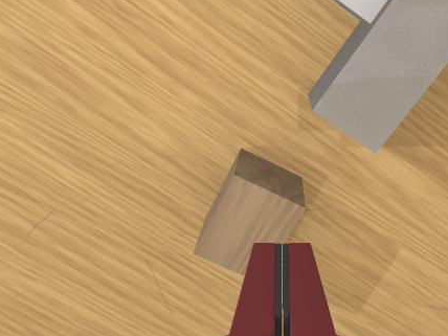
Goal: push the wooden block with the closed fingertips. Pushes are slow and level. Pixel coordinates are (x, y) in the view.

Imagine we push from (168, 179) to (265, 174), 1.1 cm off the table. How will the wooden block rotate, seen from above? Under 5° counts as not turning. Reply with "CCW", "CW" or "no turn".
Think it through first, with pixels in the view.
In the view, it goes mostly right.
The center of mass is at (250, 213). Projected to the push's height, it's at (251, 207).
The push's line passes above the center of mass.
Pushing right, above the center of mass, turns it clockwise.
Answer: CW
